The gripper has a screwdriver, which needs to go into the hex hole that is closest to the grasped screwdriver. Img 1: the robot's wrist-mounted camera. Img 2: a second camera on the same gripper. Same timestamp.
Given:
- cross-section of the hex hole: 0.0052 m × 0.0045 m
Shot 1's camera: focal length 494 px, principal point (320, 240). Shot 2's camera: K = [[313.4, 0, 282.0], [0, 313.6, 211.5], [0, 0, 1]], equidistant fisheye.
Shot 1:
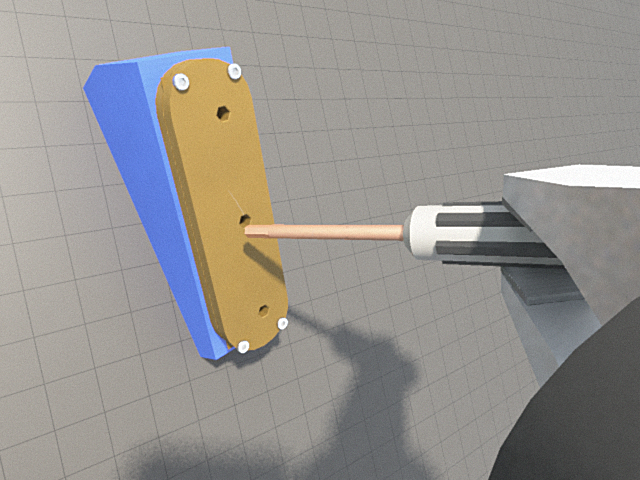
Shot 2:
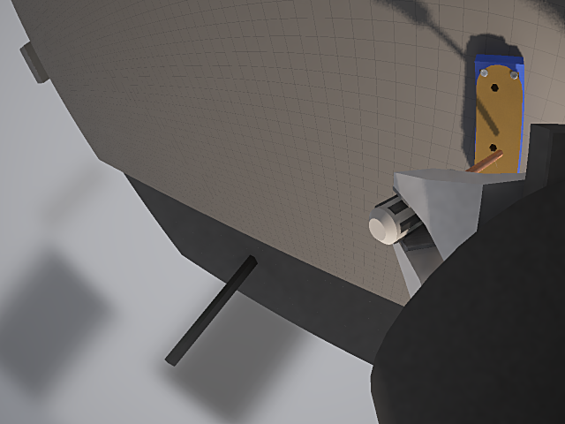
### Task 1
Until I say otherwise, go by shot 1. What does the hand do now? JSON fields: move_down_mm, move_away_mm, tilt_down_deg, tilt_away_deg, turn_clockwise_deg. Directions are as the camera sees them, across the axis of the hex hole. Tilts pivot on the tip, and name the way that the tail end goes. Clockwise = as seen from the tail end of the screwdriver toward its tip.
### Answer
{"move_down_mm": -3.0, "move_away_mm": 4.7, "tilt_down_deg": 15, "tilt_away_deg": -13, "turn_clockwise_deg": 0}

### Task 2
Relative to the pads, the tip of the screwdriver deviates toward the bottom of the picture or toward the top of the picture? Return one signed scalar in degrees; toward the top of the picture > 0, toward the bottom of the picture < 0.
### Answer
-5
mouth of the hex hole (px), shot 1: (245, 221)
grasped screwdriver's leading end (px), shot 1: (247, 231)
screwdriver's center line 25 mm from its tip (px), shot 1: (311, 231)
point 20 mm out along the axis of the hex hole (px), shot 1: (279, 233)
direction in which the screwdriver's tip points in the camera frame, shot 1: [-0.86, -0.02, 0.50]
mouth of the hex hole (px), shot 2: (493, 147)
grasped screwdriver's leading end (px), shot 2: (500, 152)
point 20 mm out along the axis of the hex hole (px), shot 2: (490, 154)
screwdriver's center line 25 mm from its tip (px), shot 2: (483, 163)
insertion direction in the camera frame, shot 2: [0.65, -0.39, 0.65]
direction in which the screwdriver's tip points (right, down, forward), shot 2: [0.85, -0.37, 0.37]
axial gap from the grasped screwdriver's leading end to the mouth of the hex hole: 9.6 mm
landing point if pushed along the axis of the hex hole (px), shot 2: (501, 149)
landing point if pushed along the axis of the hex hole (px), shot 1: (232, 225)
